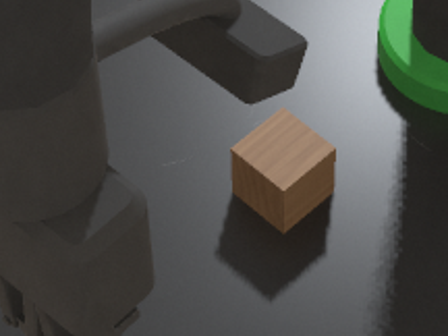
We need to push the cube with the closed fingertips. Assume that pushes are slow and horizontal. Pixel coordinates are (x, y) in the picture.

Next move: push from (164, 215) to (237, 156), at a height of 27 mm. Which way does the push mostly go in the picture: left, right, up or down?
right

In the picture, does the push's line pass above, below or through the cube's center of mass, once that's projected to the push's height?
Above it

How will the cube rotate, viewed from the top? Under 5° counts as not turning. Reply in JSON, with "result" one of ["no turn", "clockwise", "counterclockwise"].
{"result": "clockwise"}
